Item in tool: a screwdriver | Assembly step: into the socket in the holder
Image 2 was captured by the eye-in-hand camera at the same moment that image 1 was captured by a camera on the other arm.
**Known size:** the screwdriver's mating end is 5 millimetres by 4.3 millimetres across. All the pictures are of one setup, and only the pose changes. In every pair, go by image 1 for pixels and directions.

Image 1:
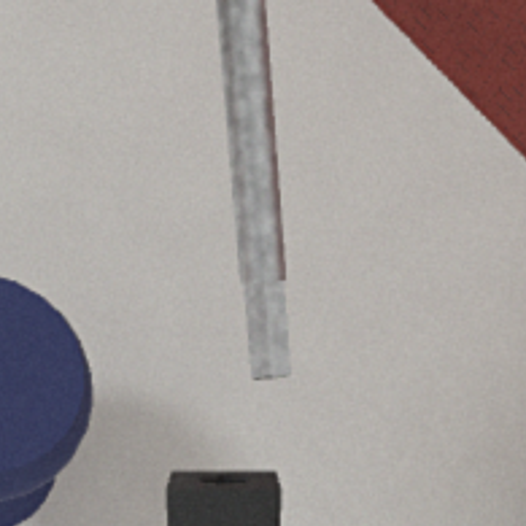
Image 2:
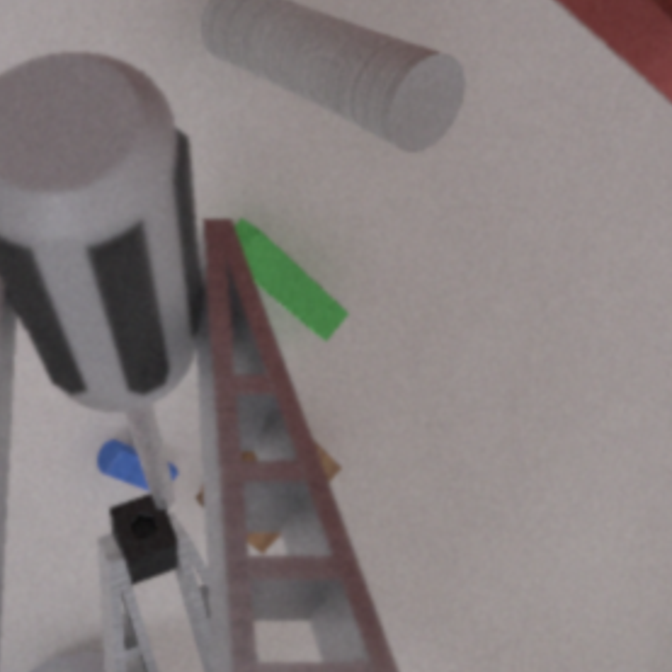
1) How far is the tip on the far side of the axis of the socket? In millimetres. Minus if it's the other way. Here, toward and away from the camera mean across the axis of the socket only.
0.6

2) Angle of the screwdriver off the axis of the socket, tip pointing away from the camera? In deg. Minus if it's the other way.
2

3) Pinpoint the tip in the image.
(271, 377)

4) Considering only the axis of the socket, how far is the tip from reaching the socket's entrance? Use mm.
11.2 mm

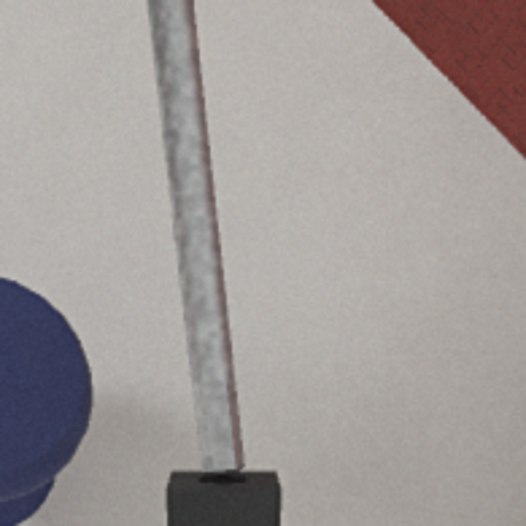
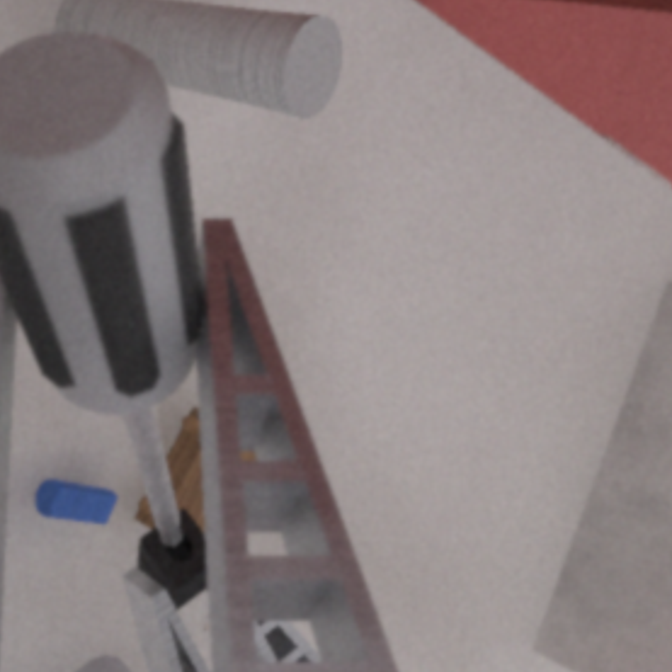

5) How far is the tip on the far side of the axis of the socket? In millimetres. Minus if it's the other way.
3.0

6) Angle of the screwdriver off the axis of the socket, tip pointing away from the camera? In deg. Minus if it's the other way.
-5

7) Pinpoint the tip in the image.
(223, 471)

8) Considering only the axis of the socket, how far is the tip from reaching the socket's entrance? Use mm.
0.4 mm

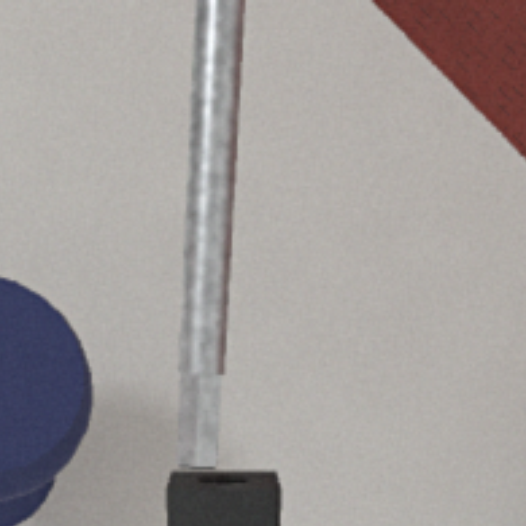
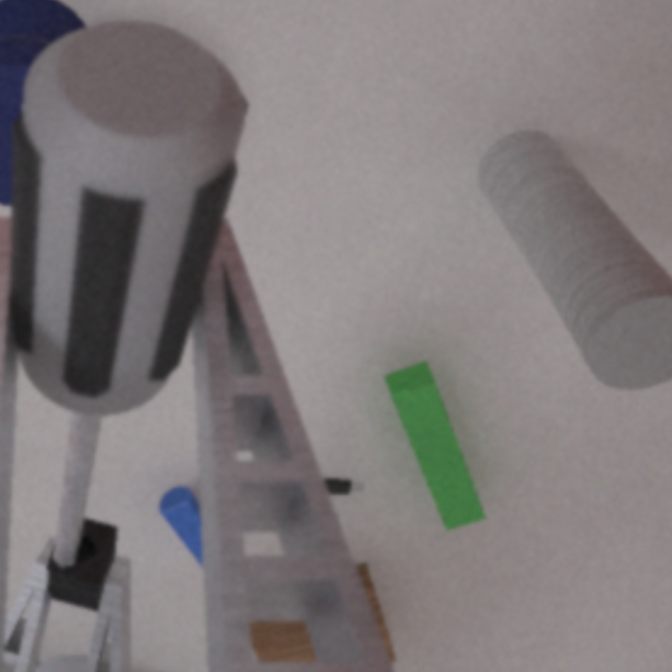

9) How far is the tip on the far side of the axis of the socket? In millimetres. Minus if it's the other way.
-3.2

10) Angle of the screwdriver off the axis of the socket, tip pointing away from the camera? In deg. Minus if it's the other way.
-3

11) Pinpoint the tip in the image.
(196, 467)

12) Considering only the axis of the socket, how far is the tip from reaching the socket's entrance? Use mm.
1.8 mm
